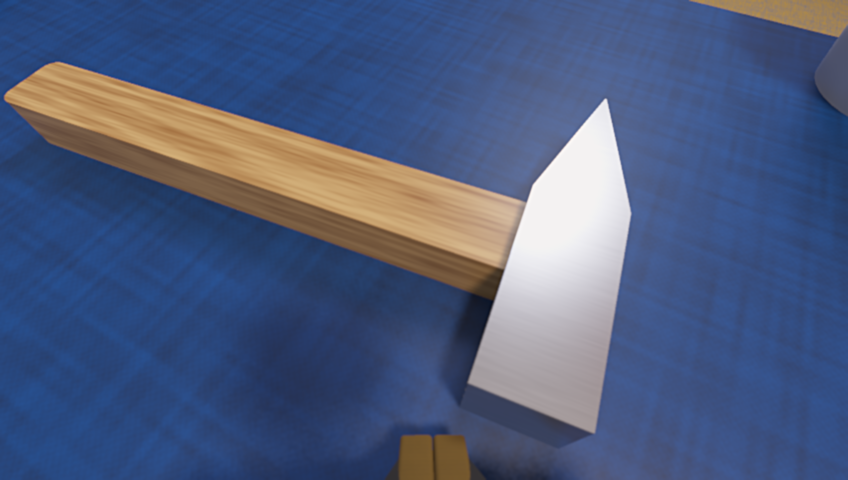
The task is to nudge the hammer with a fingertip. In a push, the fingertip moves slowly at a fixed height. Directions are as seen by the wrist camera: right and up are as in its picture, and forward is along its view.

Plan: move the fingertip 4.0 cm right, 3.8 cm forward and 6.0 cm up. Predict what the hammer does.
It slides, and turns counterclockwise by about 20° (seen from above).
